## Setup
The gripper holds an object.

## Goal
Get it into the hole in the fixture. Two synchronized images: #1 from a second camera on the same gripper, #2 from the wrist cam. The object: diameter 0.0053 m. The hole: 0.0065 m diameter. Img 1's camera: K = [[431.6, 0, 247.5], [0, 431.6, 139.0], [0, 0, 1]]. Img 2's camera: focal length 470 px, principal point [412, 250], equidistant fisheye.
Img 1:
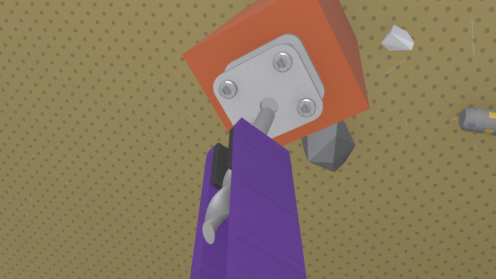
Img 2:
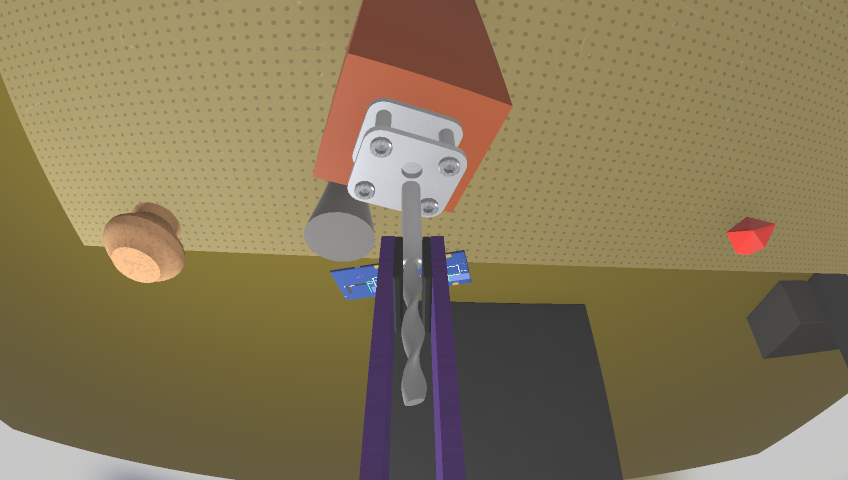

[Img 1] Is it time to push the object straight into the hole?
Yes. It's lined up and straight, so guide it straight in.
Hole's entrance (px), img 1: [269, 106]
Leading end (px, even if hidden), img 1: [267, 114]
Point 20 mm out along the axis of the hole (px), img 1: [259, 128]
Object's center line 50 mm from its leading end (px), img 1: [228, 192]
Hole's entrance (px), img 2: [411, 170]
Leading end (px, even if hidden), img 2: [410, 186]
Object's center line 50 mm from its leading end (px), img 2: [413, 338]
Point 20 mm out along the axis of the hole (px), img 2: [411, 216]
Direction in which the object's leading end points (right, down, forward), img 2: [-0.01, -0.76, 0.65]
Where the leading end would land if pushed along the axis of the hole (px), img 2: [411, 169]
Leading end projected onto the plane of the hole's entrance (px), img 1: [270, 106]
